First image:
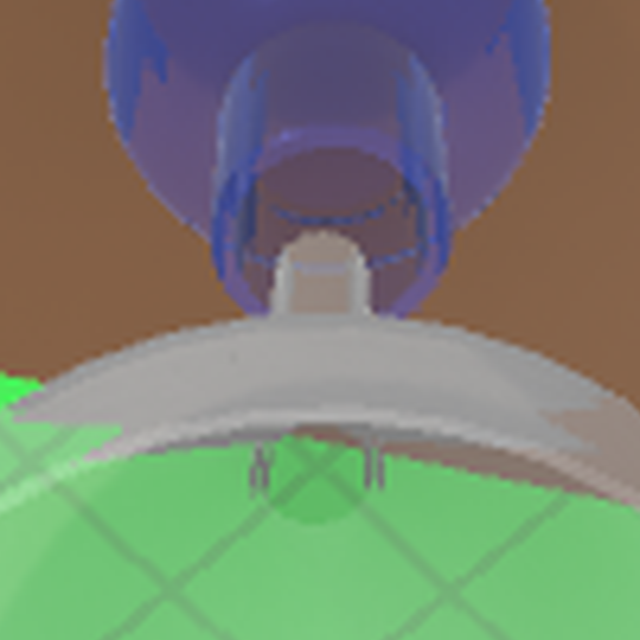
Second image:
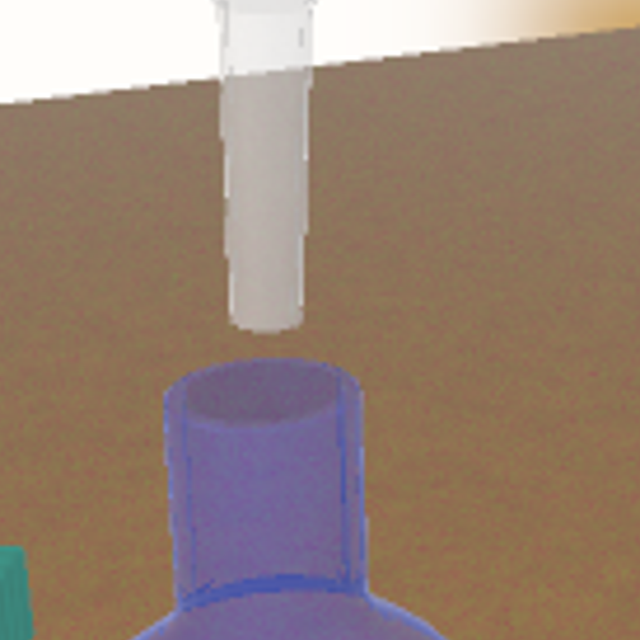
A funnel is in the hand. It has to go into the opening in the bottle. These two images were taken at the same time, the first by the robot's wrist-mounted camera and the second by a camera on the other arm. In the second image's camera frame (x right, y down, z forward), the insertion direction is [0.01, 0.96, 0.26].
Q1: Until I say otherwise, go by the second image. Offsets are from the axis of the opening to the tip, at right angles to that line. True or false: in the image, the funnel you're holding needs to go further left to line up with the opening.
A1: True

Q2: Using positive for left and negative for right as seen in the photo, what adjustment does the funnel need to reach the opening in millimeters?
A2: +0.8 mm

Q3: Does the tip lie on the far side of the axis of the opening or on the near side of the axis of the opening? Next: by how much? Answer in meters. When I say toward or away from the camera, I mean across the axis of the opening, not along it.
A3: 0.0007 m to the far side

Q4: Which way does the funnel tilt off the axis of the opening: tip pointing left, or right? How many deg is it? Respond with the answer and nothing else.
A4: 3 degrees left

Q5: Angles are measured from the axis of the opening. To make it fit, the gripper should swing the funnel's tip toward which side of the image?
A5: Right

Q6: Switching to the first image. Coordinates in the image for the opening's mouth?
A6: (331, 237)

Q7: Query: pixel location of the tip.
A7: (321, 273)

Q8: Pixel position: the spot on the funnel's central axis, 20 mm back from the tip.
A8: (319, 393)

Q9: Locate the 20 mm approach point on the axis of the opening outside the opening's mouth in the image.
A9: (332, 359)

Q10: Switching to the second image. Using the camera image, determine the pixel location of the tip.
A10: (266, 319)

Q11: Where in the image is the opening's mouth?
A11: (262, 390)

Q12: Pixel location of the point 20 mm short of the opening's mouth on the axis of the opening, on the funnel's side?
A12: (252, 199)

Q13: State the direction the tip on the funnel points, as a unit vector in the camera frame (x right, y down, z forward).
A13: [-0.03, 0.96, 0.26]

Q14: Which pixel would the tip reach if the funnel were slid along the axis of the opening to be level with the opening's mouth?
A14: (269, 387)

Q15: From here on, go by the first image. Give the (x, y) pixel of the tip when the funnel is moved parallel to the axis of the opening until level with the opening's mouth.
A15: (321, 231)

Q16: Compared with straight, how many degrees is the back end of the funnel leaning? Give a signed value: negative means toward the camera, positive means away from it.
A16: -3°

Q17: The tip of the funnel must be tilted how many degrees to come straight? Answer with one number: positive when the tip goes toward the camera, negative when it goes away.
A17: +3°

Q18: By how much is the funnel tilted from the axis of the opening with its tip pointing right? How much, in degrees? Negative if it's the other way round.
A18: 0
